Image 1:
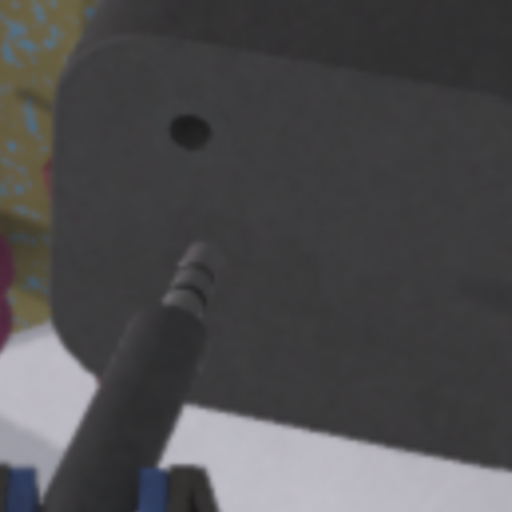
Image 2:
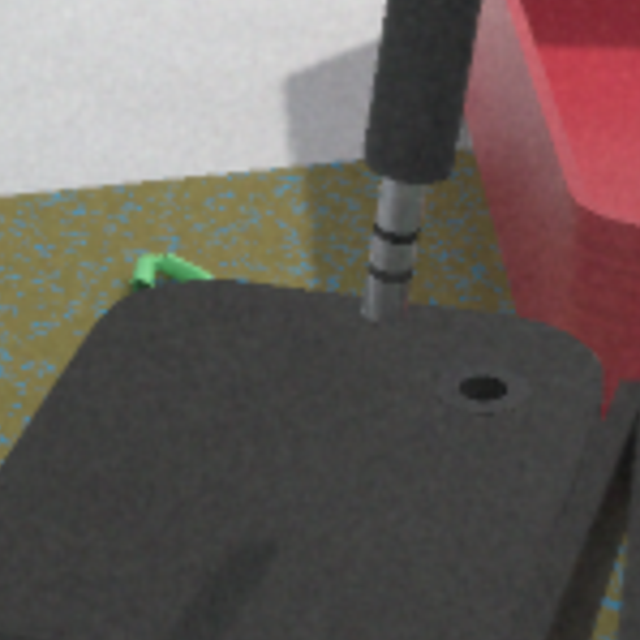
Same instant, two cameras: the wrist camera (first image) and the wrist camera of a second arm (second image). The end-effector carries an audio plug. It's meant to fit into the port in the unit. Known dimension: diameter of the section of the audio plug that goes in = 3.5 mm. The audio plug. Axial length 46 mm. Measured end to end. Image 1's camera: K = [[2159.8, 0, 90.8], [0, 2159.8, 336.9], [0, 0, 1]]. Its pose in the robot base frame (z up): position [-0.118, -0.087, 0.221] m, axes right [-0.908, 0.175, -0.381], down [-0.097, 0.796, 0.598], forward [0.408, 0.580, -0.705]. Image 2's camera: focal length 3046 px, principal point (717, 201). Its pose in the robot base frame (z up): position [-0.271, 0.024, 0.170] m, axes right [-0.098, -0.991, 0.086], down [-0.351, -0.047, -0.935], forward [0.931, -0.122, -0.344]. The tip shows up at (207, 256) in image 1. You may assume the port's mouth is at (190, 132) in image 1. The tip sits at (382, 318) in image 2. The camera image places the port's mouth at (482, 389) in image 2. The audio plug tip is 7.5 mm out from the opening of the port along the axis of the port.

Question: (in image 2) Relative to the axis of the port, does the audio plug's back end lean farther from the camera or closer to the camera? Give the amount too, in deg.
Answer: Closer, 1°
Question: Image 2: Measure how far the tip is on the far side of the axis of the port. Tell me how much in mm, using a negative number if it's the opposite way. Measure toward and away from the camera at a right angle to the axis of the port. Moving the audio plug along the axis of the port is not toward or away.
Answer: -2
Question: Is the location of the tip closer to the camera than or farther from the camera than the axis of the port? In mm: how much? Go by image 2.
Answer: Closer, 2 mm
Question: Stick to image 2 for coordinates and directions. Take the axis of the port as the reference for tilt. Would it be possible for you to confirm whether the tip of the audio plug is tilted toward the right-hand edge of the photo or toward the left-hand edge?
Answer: It is tilted toward the left-hand edge.
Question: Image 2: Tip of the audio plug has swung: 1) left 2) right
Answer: 1
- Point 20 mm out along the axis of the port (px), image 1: (133, 265)
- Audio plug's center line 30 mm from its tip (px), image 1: (117, 447)
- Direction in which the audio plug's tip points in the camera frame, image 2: [-0.19, 0.87, 0.45]
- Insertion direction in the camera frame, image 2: [-0.07, 0.89, 0.45]
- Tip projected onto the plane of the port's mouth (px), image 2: (380, 400)
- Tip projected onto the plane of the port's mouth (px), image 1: (226, 207)
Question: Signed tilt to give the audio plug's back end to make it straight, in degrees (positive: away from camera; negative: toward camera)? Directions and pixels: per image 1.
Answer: +6°
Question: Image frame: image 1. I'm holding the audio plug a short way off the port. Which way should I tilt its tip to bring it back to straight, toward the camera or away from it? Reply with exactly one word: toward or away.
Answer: toward
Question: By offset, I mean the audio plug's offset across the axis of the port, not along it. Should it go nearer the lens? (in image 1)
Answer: Yes
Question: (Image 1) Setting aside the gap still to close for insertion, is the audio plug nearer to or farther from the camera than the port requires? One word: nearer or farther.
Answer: farther
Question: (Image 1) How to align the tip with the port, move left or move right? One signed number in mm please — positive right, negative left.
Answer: -6
